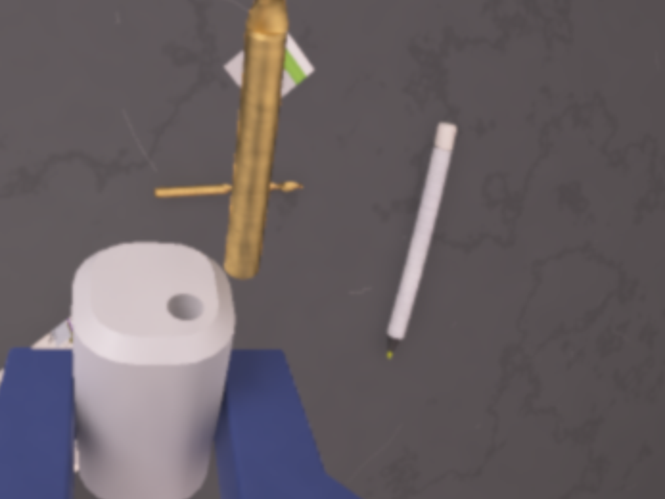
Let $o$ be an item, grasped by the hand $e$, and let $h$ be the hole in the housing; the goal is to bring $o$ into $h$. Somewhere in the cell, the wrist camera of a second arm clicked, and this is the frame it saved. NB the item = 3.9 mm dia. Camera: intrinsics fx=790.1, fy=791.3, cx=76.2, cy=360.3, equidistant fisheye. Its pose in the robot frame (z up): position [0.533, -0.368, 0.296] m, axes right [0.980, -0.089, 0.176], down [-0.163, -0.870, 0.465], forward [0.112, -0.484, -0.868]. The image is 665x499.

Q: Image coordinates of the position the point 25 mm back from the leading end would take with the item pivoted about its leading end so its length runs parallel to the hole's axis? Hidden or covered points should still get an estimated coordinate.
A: [271, 71]

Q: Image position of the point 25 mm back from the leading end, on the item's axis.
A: [263, 66]

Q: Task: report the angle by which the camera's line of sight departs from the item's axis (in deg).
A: 50°

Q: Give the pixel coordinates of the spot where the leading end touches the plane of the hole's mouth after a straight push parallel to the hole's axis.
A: [240, 277]

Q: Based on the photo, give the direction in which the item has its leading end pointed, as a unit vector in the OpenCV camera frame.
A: [0.04, 0.68, 0.73]

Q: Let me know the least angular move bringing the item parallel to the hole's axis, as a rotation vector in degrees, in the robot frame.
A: [3, 0, -1]

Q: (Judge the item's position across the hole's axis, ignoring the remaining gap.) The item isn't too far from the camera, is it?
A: Yes, it is.

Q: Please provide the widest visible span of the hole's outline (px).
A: 38 px

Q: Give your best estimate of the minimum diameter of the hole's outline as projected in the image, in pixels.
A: 27 px

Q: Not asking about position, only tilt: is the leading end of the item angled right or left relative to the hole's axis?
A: Right

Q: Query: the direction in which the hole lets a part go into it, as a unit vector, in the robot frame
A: [0.00, -0.94, -0.35]

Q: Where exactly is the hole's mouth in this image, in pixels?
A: [185, 306]

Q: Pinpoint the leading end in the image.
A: [241, 269]

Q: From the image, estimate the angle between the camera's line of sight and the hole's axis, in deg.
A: 45°

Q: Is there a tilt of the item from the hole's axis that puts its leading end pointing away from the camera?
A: No

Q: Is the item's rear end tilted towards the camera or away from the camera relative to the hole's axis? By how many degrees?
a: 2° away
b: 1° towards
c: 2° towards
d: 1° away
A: a

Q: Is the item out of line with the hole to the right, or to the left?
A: right

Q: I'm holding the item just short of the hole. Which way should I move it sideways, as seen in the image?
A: Left.

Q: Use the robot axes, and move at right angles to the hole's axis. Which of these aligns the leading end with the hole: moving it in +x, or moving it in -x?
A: -x

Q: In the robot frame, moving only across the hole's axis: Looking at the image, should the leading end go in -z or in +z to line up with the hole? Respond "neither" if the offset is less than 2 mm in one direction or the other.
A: +z

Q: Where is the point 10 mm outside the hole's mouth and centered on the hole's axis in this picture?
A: [192, 236]

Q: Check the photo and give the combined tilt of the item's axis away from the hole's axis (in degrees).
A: 3°
